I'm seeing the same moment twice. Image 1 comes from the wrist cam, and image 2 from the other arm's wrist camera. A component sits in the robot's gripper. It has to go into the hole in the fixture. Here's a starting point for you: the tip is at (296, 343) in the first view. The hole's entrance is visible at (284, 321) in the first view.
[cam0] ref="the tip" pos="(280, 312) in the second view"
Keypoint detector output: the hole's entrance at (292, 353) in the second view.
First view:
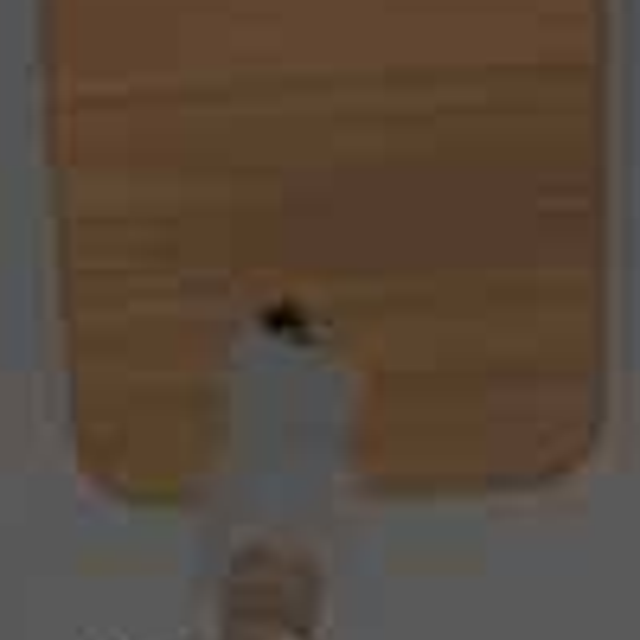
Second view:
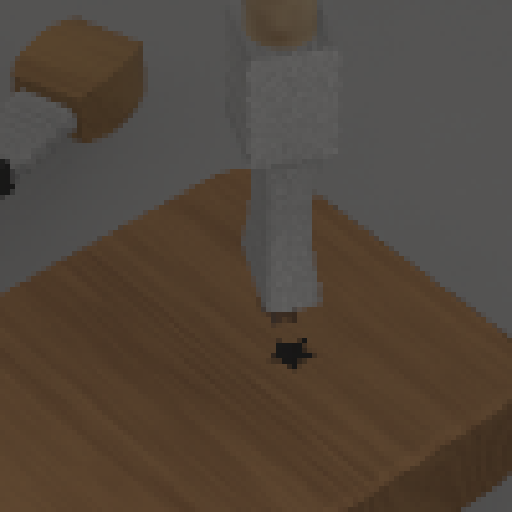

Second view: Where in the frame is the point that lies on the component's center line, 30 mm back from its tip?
(280, 62)
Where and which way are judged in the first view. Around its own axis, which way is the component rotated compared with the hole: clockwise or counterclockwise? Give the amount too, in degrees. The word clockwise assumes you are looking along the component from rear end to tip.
Unclear from this view: probably between 55.0° clockwise and 21.0° clockwise. A closer look or another angle would help.
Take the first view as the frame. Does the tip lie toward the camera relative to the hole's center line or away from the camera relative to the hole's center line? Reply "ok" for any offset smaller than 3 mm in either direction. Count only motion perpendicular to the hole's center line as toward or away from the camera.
ok
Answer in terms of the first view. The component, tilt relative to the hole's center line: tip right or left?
right
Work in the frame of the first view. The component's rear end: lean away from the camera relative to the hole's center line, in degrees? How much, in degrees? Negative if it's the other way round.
0.3
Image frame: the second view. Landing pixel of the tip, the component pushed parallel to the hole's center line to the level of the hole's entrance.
(282, 349)
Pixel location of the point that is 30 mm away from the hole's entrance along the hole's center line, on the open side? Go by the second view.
(278, 102)
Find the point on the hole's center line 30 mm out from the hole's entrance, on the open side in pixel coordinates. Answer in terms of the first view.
(287, 512)
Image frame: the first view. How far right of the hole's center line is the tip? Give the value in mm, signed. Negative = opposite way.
1.0
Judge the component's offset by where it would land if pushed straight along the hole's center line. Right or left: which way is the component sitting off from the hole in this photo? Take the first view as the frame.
right
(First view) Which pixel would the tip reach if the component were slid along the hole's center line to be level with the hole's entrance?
(296, 317)
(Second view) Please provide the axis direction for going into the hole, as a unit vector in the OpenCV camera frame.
[0.04, 0.69, 0.73]
